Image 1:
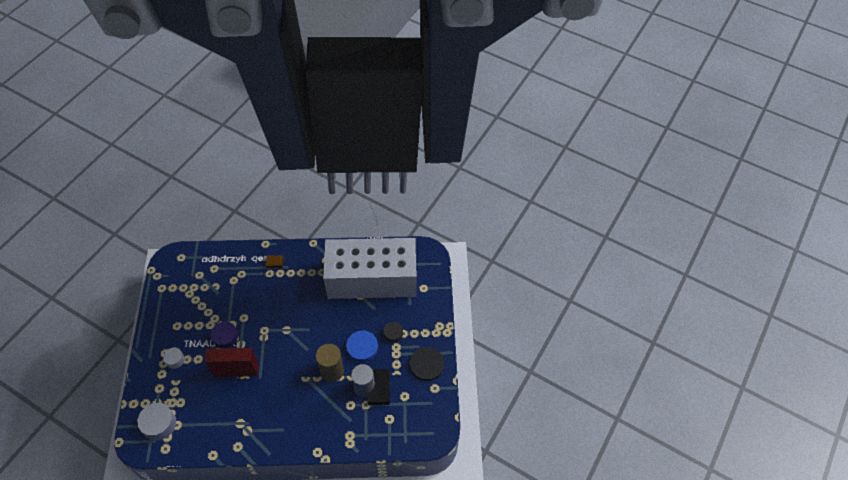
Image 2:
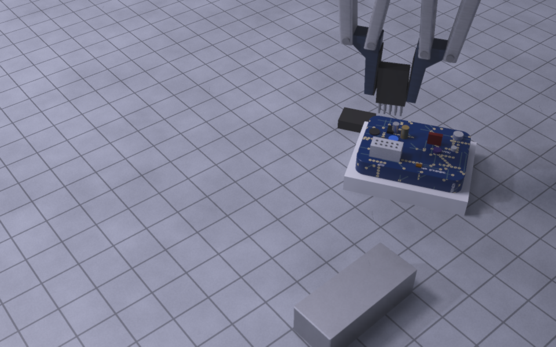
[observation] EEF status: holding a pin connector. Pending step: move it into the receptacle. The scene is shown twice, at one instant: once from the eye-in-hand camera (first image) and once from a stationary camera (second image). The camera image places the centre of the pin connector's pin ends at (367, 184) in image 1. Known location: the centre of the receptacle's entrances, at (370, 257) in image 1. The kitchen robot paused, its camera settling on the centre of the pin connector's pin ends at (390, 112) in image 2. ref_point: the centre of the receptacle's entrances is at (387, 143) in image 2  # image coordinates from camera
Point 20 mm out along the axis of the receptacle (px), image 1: (365, 207)
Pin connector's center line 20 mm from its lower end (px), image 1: (366, 116)
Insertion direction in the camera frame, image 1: [-0.01, 0.54, 0.84]
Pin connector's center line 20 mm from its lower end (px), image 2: (392, 86)
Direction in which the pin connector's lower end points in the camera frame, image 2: [0.04, 0.76, 0.65]
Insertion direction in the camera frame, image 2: [0.00, 0.75, 0.66]
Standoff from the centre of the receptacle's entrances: 26.5 mm
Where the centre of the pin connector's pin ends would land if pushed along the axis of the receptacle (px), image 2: (385, 144)
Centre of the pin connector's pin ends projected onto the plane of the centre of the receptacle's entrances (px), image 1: (373, 253)
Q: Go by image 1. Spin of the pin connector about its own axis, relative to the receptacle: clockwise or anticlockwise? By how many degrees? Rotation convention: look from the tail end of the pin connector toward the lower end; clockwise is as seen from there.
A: 1° anticlockwise
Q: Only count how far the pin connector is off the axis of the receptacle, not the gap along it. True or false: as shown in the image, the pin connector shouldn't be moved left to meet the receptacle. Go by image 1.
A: False
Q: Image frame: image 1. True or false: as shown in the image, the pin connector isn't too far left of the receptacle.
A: True
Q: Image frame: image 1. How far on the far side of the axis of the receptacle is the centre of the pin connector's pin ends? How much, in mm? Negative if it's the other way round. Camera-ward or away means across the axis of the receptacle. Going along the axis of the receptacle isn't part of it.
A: 1.0
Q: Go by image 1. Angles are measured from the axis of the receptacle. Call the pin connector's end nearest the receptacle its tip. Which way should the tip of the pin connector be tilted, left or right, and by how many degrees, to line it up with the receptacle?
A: Right, 2 degrees
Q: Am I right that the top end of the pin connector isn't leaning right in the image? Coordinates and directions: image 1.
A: No
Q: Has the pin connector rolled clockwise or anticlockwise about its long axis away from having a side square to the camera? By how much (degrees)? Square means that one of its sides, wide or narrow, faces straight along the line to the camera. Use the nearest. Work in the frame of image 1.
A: 0°
